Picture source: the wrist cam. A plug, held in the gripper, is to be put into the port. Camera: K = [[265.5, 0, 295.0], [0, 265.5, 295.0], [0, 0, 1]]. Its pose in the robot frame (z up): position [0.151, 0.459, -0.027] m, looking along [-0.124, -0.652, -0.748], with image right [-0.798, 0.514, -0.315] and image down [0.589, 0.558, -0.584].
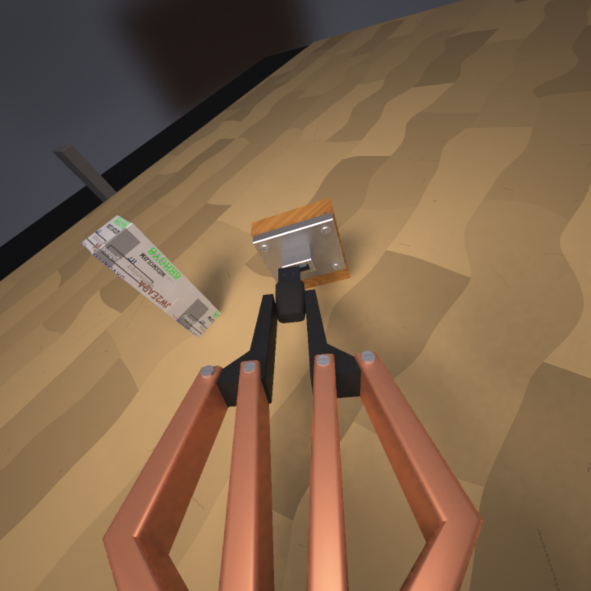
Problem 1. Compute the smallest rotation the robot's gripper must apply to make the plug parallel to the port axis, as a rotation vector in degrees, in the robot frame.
[0, 0, 0]
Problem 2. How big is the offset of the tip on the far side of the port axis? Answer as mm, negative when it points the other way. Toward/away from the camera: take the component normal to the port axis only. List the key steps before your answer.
Tip at (289, 269), port at (298, 269)
Gap along the axis ≈ 2.2 mm
Pushed straight in, it lands at (289, 266)
Its miss has a component of 2.9 px to the near side
Scale that way ≈ 1.23 px/mm
Offset = 2.9 / 1.23 = 2.4 mm
Answer: -2.4
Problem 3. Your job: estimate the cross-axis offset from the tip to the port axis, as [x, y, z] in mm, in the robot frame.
[-4.0, 2.3, -3.8]
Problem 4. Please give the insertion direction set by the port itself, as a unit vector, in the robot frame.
[-0.50, -0.87, 0.00]
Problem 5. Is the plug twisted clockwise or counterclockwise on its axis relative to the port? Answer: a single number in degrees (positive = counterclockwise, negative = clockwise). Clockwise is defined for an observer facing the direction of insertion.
-12
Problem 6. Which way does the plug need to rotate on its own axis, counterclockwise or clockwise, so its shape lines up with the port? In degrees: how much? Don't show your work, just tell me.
counterclockwise, 12°
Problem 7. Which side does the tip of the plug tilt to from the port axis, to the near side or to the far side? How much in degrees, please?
0°
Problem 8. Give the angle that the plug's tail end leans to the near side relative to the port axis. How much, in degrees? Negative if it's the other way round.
0
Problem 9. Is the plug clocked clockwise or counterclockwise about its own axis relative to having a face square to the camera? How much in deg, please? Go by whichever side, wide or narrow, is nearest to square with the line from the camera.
counterclockwise, 6°
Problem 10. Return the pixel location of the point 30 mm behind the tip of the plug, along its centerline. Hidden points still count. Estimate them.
(291, 313)
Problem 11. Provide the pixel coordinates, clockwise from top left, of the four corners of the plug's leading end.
(278, 268), (299, 265), (300, 271), (279, 273)
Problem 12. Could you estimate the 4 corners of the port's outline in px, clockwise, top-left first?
(287, 269), (308, 263), (310, 269), (290, 274)
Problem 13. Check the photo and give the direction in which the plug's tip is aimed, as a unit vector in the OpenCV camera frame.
[-0.04, -0.78, 0.63]
